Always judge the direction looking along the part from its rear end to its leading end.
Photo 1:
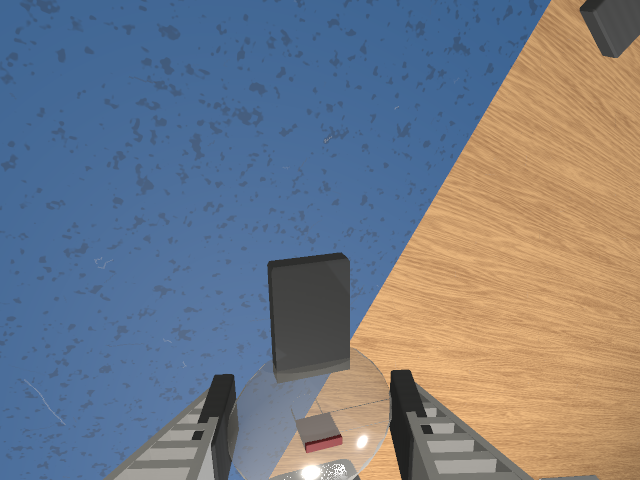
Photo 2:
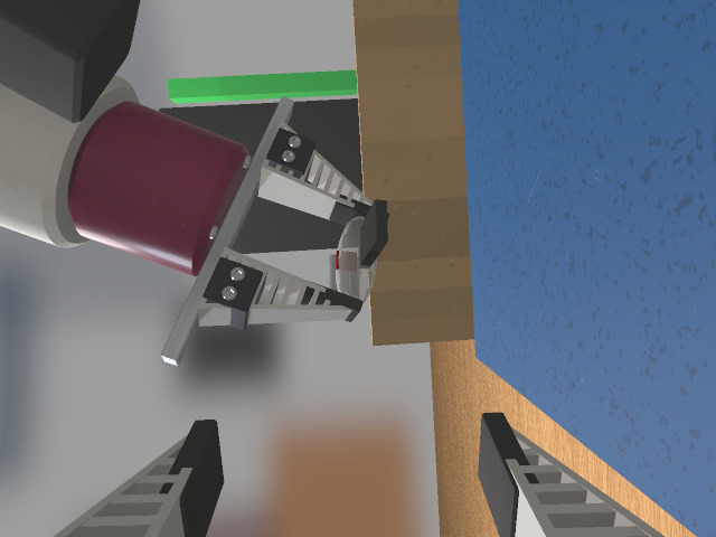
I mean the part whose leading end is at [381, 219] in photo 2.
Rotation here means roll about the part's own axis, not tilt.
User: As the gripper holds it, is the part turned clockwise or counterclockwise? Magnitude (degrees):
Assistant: clockwise, 17°
